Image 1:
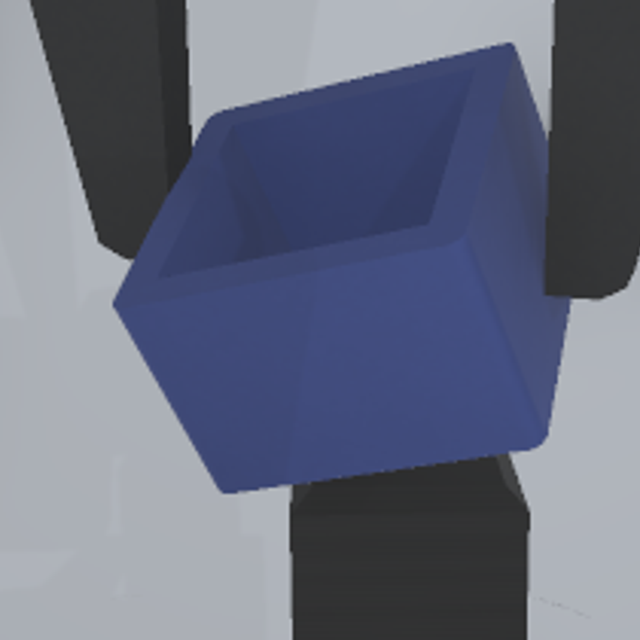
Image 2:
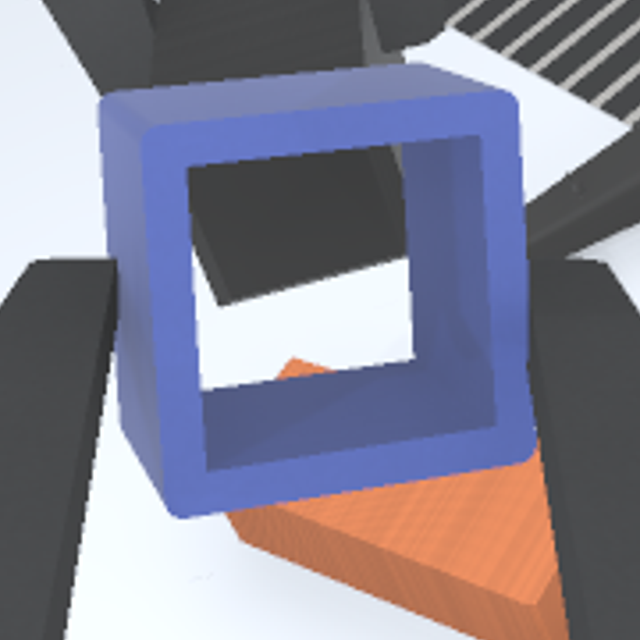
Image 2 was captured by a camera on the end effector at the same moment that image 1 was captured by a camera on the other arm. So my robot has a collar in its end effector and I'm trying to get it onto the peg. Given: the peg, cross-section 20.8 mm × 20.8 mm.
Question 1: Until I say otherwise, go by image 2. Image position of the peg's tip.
(290, 207)

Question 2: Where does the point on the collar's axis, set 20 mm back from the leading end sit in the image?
(344, 299)

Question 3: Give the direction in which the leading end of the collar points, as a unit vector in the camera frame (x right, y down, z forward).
[-0.29, -0.06, 0.96]

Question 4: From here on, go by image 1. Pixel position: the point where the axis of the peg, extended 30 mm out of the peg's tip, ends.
(404, 124)

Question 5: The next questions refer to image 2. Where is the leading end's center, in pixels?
(279, 246)

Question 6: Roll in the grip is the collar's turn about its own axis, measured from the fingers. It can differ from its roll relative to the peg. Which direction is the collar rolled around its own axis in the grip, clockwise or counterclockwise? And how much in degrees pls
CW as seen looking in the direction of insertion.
counterclockwise, 3.8°

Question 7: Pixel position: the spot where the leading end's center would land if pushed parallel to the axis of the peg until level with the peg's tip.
(278, 180)

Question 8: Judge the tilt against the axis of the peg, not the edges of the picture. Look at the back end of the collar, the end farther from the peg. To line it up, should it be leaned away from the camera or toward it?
Away

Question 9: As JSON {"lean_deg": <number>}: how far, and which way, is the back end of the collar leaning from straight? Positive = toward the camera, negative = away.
{"lean_deg": 25.1}

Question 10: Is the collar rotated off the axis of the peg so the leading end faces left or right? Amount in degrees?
left, 14.3°

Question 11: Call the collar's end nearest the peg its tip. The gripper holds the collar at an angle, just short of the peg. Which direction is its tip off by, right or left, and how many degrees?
Left, 14.3 degrees

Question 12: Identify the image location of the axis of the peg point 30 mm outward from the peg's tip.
(294, 438)

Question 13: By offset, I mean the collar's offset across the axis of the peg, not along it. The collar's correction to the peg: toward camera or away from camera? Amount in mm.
Away from camera, 3.0 mm.

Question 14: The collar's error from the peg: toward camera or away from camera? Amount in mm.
Toward camera, 3.0 mm.

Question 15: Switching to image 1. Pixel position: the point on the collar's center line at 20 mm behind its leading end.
(323, 173)

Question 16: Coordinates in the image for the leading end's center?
(407, 361)

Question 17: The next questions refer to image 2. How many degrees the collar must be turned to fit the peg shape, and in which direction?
17.5° counterclockwise

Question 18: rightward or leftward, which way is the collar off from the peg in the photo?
leftward

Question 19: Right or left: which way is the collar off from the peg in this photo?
It's off to the left.

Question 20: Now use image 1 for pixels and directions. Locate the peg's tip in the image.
(404, 454)

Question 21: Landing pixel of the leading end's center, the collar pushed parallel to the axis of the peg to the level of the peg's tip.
(407, 465)

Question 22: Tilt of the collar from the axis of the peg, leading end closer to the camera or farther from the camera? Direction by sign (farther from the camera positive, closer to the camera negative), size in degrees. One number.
21.1

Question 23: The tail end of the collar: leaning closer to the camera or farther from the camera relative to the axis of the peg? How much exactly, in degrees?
closer, 21.1°
